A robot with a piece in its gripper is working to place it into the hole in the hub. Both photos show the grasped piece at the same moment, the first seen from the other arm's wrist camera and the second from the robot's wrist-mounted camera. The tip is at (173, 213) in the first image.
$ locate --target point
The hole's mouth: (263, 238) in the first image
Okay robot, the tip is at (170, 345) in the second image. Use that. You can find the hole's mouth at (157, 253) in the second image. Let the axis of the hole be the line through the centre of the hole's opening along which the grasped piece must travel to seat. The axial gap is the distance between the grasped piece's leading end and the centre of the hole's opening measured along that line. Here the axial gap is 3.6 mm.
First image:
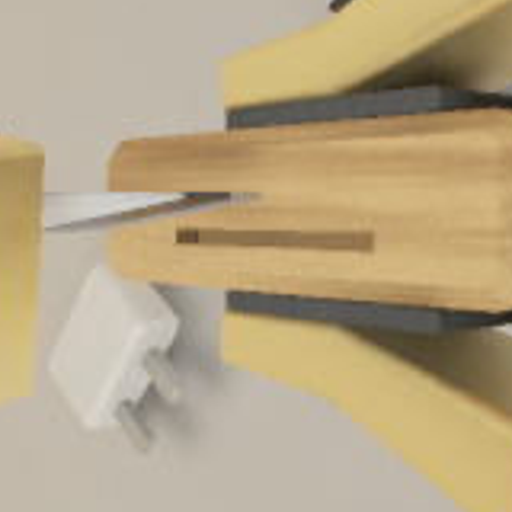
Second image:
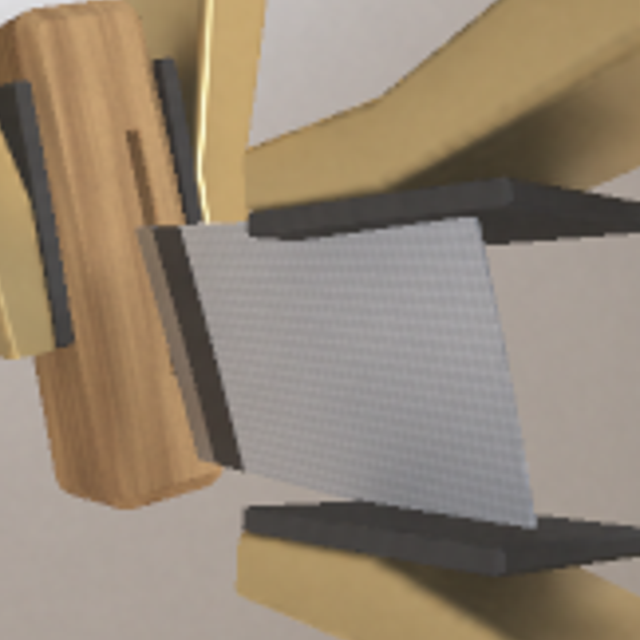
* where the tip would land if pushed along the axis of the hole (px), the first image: (197, 213)
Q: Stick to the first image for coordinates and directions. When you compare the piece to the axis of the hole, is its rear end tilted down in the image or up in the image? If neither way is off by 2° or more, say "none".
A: none
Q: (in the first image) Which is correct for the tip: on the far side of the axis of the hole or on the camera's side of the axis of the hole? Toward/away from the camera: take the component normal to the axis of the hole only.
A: far side
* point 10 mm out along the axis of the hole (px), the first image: (193, 240)
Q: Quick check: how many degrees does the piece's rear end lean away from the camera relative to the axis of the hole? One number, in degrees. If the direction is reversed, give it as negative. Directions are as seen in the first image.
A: 2
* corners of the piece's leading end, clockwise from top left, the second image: (135, 232), (140, 230), (202, 453), (196, 456)
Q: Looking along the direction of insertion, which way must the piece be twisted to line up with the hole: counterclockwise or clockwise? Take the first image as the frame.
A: clockwise
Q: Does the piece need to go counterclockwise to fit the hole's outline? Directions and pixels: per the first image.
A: No
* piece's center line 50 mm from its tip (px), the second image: (465, 381)
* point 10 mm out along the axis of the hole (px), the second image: (200, 249)
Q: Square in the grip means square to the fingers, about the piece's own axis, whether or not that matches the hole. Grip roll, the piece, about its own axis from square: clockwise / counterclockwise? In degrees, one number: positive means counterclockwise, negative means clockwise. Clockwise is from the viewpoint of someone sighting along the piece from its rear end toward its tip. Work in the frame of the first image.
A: 21
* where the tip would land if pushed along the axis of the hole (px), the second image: (155, 344)
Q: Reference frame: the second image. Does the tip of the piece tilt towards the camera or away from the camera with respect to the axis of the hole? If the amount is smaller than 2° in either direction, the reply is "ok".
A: ok
